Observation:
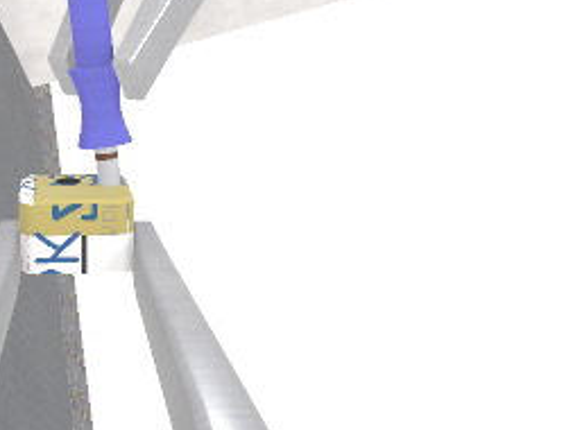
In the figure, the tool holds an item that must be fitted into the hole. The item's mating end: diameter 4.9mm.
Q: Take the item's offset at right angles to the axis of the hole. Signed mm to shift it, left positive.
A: 9.2 mm

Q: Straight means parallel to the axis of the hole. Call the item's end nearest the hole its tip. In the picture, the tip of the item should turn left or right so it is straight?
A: left

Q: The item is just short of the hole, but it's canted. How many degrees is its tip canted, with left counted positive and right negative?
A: -7°

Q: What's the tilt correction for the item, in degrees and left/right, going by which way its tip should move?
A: 7° left

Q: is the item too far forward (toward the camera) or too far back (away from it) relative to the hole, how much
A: too far forward, 3.9 mm

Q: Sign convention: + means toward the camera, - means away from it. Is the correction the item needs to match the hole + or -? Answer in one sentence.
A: The correction is -.
